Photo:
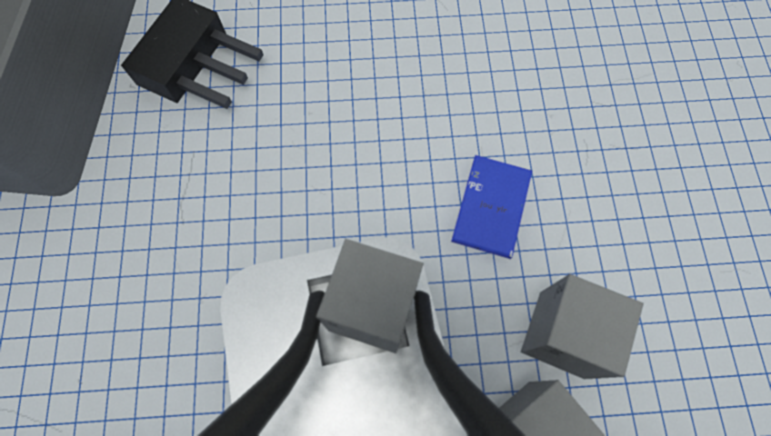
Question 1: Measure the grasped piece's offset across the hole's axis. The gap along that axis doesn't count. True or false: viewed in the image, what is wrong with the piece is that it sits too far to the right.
True

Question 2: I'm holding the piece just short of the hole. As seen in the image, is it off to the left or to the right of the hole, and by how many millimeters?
To the right, 5 mm

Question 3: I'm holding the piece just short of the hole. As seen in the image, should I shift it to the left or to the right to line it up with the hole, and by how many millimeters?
To the left, 5 mm

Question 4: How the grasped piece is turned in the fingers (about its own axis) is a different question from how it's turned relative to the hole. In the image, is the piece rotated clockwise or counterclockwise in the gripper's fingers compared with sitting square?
clockwise

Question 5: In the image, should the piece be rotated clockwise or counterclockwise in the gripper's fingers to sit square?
counterclockwise

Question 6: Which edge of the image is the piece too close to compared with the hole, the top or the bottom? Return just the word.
top

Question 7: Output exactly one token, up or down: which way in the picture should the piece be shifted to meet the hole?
down

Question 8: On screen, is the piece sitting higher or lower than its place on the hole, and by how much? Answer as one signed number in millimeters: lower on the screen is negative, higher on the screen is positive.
+1 mm

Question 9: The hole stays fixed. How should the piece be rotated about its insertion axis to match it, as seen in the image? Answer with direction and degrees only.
counterclockwise 31 degrees

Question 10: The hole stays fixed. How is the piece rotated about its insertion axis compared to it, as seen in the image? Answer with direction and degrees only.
clockwise 31 degrees

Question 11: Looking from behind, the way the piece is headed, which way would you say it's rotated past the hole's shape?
Clockwise.
